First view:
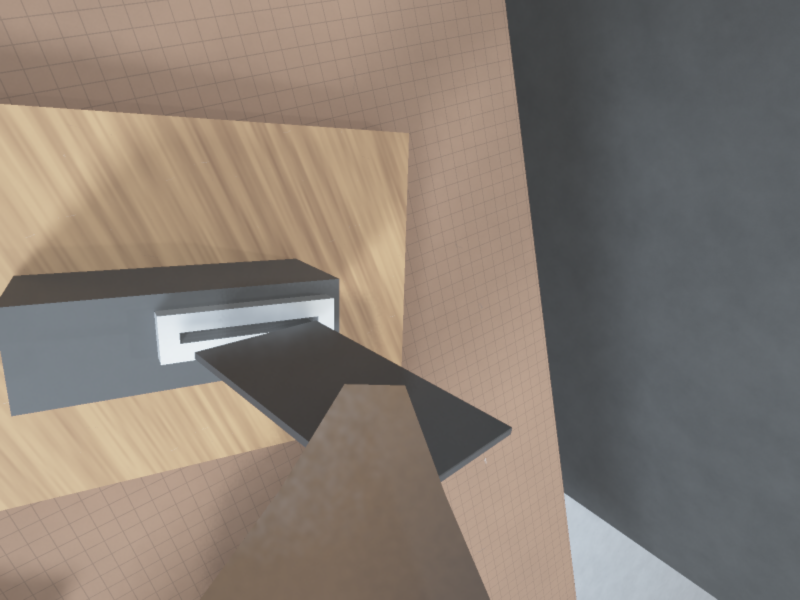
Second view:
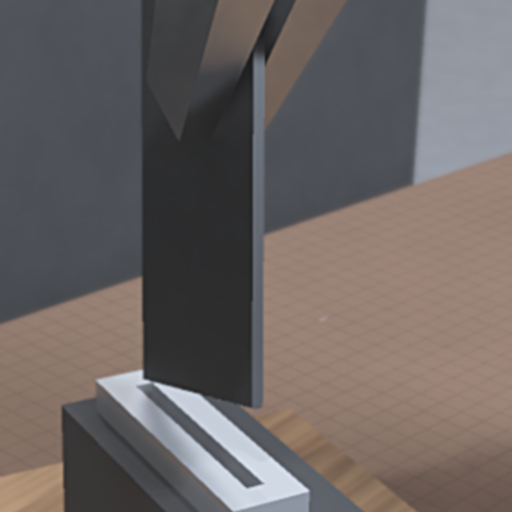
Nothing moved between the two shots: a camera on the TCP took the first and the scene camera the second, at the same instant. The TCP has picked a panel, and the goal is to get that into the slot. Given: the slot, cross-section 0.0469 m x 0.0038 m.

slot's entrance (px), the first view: (253, 329)
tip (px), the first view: (260, 337)
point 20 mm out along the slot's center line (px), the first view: (271, 346)
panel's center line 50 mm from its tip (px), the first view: (365, 404)
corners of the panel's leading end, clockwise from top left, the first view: (194, 351), (315, 320), (315, 325), (194, 358)
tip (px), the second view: (199, 393)
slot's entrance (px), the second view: (196, 432)
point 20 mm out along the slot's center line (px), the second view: (198, 339)
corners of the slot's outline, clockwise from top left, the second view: (135, 385), (152, 382), (264, 484), (246, 488)
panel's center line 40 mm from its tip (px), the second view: (199, 184)
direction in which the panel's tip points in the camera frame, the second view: [-0.01, 0.99, 0.12]
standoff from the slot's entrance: 8.4 mm
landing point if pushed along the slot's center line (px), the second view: (198, 431)
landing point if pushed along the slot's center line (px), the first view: (253, 330)
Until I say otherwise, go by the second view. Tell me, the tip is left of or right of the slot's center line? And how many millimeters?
right, 0.4 mm
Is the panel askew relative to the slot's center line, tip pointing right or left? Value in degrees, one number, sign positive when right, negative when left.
0.8
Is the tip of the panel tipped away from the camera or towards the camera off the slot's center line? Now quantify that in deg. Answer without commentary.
towards, 18.8°
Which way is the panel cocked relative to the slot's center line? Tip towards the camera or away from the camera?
towards
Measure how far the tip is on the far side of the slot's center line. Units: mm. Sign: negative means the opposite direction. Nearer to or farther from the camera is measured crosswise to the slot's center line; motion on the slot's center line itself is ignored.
0.2
